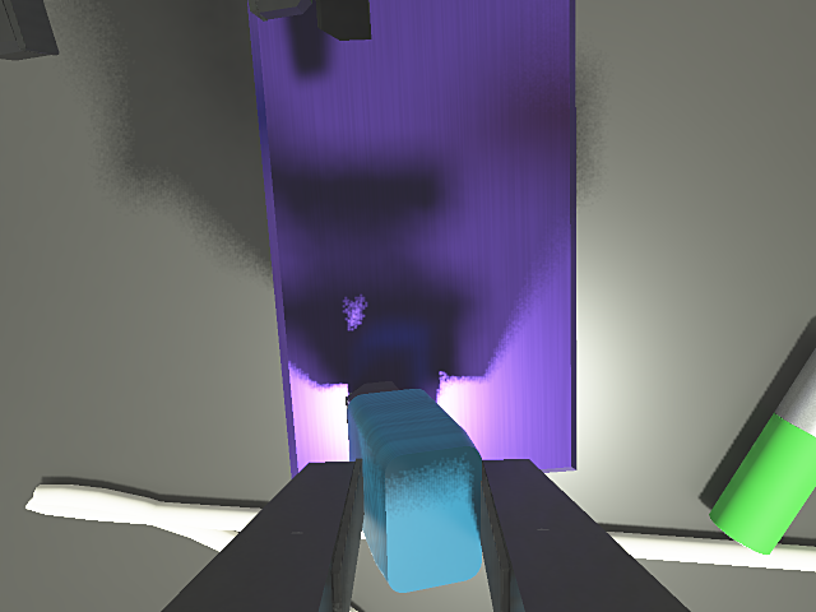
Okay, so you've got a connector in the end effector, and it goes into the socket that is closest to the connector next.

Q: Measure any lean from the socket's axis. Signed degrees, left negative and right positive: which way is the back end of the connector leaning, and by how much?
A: +12.5°

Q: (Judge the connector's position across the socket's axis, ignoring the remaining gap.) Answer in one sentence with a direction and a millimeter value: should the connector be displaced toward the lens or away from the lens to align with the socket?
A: It should be displaced 0.9 mm away from the lens.

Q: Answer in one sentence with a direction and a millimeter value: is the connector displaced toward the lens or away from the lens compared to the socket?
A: It is displaced 0.9 mm toward the lens.

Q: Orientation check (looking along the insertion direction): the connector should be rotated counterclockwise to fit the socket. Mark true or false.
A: True
